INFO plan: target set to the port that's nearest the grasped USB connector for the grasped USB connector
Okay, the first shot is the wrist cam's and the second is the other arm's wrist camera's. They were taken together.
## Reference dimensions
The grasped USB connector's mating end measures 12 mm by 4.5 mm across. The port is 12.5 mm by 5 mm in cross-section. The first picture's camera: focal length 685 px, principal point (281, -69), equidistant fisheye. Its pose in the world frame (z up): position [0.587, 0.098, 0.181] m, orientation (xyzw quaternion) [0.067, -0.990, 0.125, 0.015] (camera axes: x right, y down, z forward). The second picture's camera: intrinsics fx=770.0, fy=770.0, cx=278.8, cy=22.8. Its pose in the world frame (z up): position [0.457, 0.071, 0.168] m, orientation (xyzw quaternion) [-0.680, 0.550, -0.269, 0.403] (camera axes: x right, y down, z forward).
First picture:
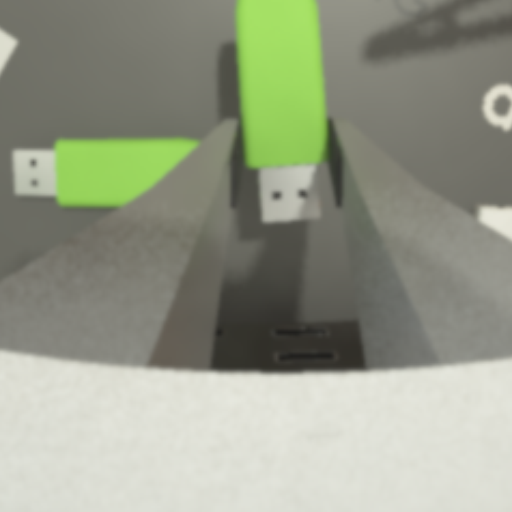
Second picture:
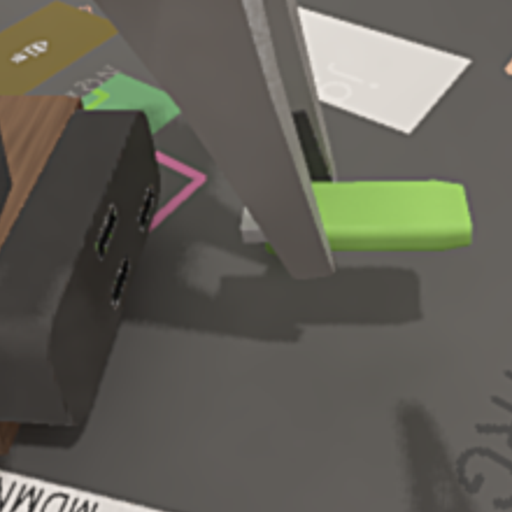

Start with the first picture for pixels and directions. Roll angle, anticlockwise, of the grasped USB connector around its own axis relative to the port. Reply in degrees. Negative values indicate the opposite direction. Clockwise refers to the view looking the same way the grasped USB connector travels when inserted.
-3

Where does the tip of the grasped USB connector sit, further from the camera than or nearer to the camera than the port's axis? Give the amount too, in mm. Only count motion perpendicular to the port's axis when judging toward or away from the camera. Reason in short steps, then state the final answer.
The first picture: tip at (291, 219), port at (305, 356)
The second picture: tip at (244, 217), port at (107, 231)
Let g be the gap along the axis, d the offset away from the first picture's camera, and s the offset to the right in the first picture
s ≈ -2.8 mm
In the first picture it looks 29.5 mm out along the axis: 0.93 g + 0.36 d = 29.5
In the second picture it looks -4.3 mm across the axis (down is positive): 0.72 d + 0.7 s = -4.3
Solving: g = 33.0 mm, d = -3.2 mm
Final answer: nearer, 3.2 mm

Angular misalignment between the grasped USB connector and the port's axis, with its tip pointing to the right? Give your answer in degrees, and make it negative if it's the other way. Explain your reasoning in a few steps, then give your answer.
Tip at (291, 219)
30 mm back along its center line: (281, 79)
If it were straight, that would be at (289, 79)
The difference has a component of 8.5 px to the left
At about 4.74 px/mm, that's 8.5 / 4.74 = 1.8 mm
Its rear end leans asin(1.8 / 30) = 3° that way, so its tip points to the right
Final answer: 3

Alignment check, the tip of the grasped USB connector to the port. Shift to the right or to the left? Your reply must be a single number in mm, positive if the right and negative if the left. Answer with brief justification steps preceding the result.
Tip at (291, 219), port at (305, 356)
Gap along the axis ≈ 32.9 mm
Pushed straight in, it lands at (293, 361)
Its miss has a component of 13.0 px to the left
Scale that way ≈ 4.62 px/mm
Offset = 13.0 / 4.62 = 2.8 mm
Final answer: 2.8

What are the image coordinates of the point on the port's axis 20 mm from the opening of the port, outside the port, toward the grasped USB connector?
(305, 273)

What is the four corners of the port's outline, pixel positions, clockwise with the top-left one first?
(277, 353), (333, 351), (335, 359), (277, 361)

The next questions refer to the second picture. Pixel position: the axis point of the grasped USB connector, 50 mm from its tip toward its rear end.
(462, 214)

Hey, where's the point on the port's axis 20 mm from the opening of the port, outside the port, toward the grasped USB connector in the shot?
(189, 234)

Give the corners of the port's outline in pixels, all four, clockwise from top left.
(112, 205), (116, 219), (101, 259), (96, 245)

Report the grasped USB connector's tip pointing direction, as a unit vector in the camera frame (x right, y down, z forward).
[-1.00, 0.03, 0.09]

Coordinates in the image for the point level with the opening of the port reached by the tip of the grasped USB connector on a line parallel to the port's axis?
(108, 213)
